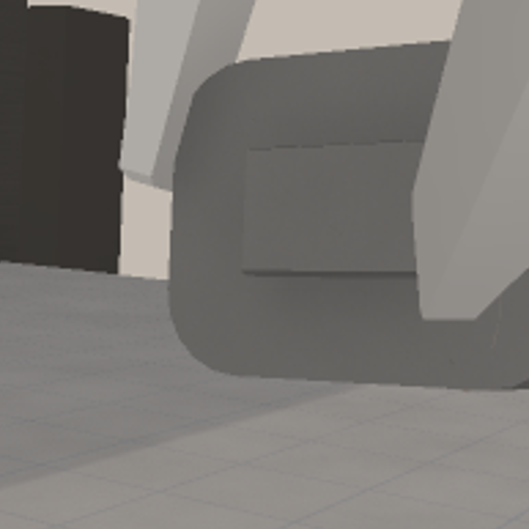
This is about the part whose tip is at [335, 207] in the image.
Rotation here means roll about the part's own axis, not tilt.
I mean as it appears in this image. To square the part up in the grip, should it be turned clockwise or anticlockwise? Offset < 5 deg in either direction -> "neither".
Clockwise
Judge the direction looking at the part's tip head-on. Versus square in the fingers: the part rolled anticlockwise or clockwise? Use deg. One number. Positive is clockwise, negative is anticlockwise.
-16
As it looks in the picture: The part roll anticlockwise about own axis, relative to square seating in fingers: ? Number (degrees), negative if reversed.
16
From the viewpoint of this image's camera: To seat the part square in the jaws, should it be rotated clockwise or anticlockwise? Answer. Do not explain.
Clockwise
